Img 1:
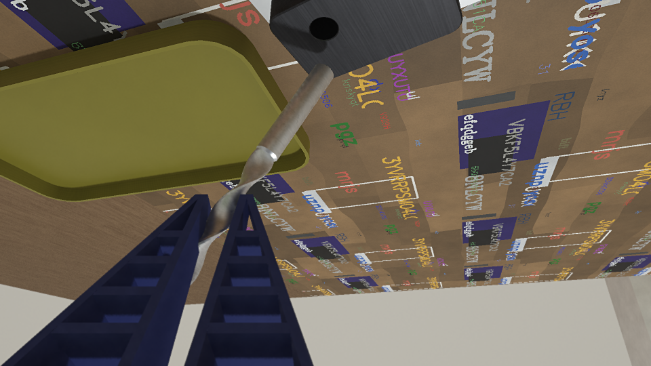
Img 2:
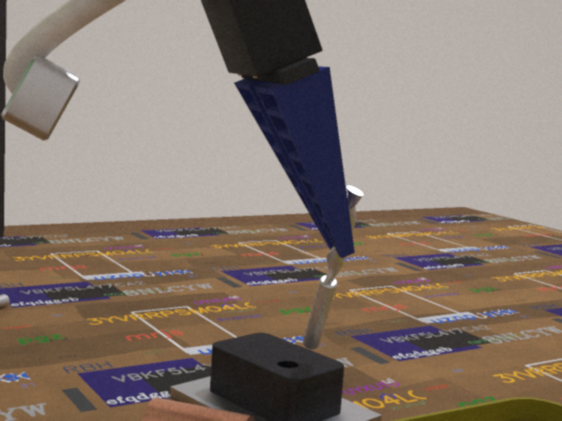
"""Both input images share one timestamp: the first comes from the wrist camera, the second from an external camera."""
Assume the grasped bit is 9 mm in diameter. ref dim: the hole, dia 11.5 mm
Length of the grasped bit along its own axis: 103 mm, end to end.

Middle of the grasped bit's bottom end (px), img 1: (325,70)
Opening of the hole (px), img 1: (324,29)
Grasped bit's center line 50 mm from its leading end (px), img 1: (260,162)
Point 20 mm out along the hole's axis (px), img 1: (323,67)
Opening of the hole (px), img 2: (287,364)
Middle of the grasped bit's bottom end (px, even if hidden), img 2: (310,344)
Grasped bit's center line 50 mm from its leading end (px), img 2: (330,275)
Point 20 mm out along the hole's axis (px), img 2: (290,328)
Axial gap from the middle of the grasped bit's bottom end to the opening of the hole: 10.6 mm
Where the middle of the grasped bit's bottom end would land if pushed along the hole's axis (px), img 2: (309,363)
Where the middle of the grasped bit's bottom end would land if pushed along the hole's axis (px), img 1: (325,51)
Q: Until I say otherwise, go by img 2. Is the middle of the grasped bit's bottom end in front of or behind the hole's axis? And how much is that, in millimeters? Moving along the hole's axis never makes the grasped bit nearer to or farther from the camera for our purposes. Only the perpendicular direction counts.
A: Behind, 3.8 mm
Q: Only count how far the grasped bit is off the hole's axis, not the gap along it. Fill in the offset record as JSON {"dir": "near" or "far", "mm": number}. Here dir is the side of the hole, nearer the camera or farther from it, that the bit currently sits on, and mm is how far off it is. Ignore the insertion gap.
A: {"dir": "far", "mm": 3.8}
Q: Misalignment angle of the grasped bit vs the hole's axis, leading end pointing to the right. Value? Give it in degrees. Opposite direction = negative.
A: -8
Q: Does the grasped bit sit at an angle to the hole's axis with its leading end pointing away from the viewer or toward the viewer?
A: Away
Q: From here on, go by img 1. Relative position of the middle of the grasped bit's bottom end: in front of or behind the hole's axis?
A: Behind
